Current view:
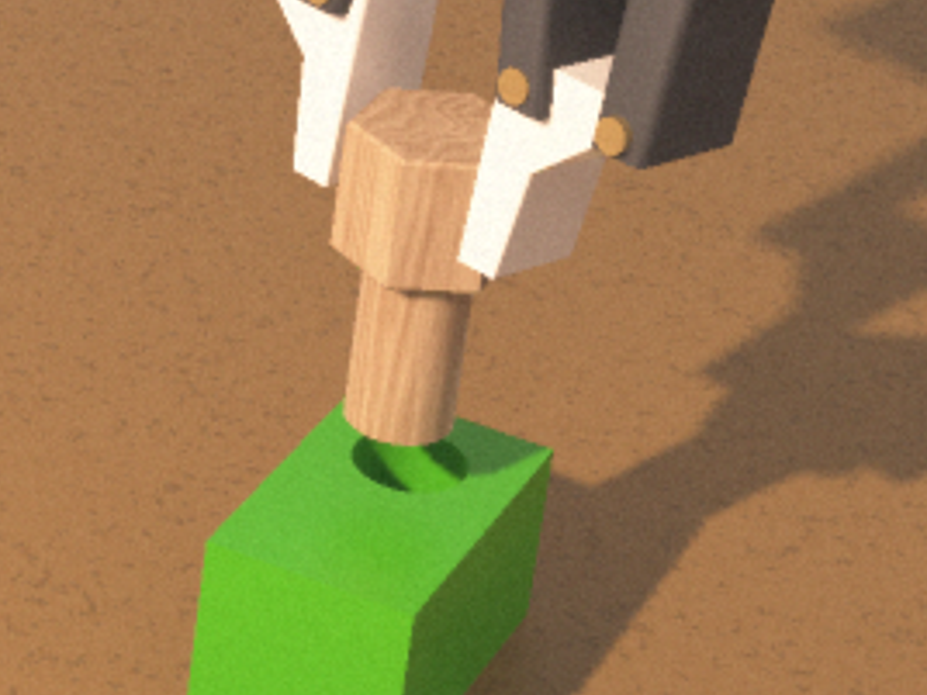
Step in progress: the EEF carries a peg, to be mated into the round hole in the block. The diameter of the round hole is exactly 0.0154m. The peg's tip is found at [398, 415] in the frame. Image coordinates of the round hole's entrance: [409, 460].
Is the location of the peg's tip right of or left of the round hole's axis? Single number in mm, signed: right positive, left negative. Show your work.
Tip at [398, 415], round hole at [409, 460]
Gap along the axis ≈ 9.5 mm
Pushed straight in, it lands at [389, 479]
Its miss has a component of 17.5 px left
Scale that way ≈ 7.77 px/mm
Offset = 17.5 / 7.77 = 2.3 mm
Answer: -2.3

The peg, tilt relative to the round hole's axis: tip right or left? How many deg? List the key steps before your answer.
Tip at [398, 415]
30 mm back along its center line: [428, 209]
If it were straight, that would be at [428, 209]
The difference has a component of 0.0 px right
At about 8.03 px/mm, that's 0.0 / 8.03 = 0.0 mm
Its upper end leans asin(0.0 / 30) = 0° that way
Answer: 0°

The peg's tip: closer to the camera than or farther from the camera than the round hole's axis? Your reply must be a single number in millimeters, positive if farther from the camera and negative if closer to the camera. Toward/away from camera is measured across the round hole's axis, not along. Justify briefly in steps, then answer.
Tip at [398, 415], round hole at [409, 460]
Gap along the axis ≈ 9.5 mm
Pushed straight in, it lands at [389, 479]
Its miss has a component of 21.3 px closer to the camera
Scale that way ≈ 4.06 px/mm
Offset = 21.3 / 4.06 = 5.2 mm
Answer: -5.2
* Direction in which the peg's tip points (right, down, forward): [-0.10, 0.92, 0.38]
